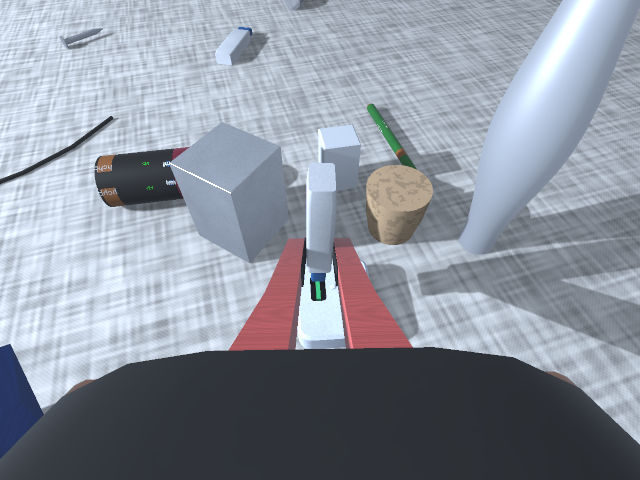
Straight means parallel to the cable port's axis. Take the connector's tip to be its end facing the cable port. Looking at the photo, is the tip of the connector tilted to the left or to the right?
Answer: To the left.

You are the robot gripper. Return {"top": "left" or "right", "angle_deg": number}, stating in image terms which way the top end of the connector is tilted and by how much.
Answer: {"top": "right", "angle_deg": 2}
